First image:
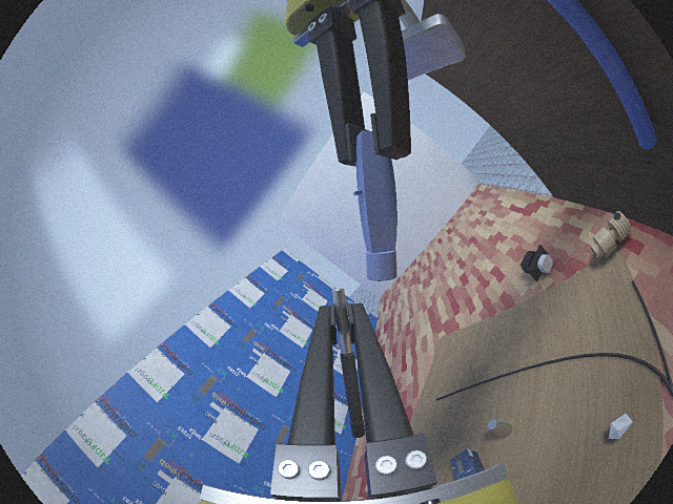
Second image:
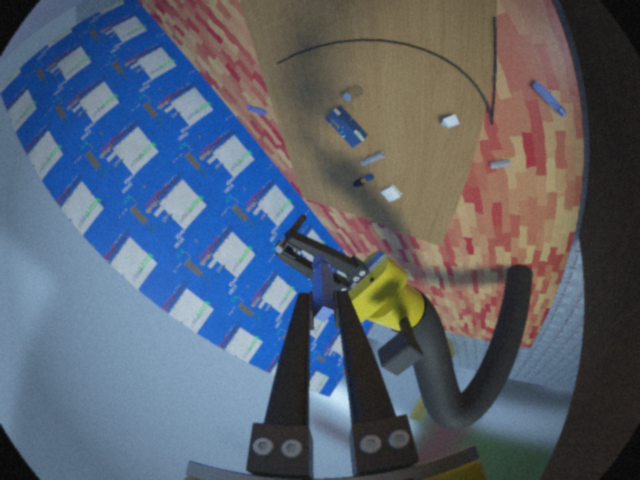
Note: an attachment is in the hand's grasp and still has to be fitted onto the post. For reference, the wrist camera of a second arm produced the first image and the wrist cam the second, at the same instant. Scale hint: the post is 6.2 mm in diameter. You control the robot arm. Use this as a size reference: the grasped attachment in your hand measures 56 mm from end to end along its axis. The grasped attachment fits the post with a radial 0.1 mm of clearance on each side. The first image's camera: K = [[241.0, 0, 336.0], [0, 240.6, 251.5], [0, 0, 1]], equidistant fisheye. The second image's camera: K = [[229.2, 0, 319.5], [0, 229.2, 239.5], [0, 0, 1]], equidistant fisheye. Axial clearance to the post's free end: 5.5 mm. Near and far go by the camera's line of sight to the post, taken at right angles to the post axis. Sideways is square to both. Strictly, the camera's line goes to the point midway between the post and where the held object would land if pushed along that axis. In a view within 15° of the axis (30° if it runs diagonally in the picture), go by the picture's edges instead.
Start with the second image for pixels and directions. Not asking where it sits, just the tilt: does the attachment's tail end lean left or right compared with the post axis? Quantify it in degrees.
right, 9°
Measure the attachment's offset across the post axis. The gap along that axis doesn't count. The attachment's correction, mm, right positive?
-30.9 mm
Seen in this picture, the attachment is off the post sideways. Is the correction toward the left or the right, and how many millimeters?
Toward the left, 30.9 mm
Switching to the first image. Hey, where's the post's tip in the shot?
(337, 288)
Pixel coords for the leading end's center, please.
(382, 277)
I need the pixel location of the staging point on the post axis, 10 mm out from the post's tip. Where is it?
(335, 268)
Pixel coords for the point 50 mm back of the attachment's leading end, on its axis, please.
(372, 147)
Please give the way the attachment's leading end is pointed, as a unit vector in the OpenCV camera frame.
[0.08, 0.99, 0.13]
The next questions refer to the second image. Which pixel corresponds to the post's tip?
(278, 249)
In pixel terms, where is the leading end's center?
(321, 260)
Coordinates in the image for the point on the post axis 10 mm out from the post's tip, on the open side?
(274, 255)
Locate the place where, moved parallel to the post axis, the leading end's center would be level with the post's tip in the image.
(322, 257)
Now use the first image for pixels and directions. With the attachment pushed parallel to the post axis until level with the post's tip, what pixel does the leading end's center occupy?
(383, 291)
